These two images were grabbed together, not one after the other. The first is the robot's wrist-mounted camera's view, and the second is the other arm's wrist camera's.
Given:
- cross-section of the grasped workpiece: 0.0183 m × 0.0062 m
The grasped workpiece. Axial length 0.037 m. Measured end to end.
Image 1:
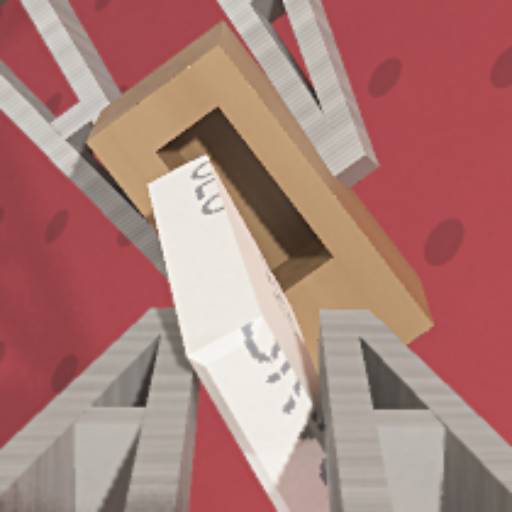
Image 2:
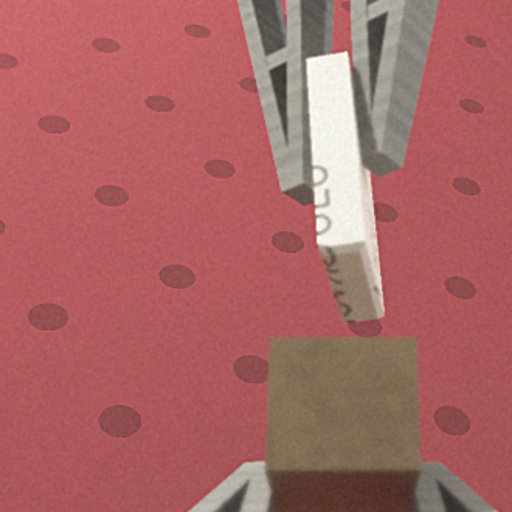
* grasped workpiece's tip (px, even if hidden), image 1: (219, 243)
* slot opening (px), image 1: (244, 204)
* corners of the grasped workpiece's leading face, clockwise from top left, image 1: (159, 184), (200, 162), (277, 300), (237, 321)
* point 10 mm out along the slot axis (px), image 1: (243, 232)
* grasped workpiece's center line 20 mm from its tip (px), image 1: (248, 334)
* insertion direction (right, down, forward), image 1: [0.01, -0.15, 0.99]
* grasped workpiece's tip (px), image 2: (353, 289)
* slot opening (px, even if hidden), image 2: (338, 380)
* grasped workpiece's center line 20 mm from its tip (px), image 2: (344, 178)
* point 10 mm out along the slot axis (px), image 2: (338, 311)
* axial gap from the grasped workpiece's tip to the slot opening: 12.8 mm
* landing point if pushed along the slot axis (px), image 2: (353, 377)
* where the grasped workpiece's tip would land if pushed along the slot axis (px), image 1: (222, 207)
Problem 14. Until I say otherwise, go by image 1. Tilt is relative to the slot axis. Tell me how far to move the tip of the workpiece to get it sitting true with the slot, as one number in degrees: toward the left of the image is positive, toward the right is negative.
-9°
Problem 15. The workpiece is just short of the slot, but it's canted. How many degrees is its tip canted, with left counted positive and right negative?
+9°
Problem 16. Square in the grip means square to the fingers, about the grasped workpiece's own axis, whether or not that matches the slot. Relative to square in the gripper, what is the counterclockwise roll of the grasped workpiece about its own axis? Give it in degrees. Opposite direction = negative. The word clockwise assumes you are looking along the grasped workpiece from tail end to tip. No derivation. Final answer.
+27
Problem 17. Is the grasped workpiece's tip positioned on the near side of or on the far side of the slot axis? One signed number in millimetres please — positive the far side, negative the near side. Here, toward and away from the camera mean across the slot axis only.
+0.4
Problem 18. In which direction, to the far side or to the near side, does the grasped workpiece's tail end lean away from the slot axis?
far side
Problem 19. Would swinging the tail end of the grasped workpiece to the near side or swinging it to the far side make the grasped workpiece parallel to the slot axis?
near side
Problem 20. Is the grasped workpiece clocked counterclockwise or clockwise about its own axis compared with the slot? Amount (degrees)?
10 degrees clockwise
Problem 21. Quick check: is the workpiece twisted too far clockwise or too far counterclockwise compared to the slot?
clockwise
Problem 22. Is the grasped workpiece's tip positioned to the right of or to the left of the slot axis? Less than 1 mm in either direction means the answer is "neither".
left
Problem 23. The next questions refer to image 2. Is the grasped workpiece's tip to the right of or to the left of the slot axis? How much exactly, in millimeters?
2.0 mm right
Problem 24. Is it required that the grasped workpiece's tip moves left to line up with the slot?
yes
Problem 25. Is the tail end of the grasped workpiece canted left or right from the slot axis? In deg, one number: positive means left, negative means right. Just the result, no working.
+4
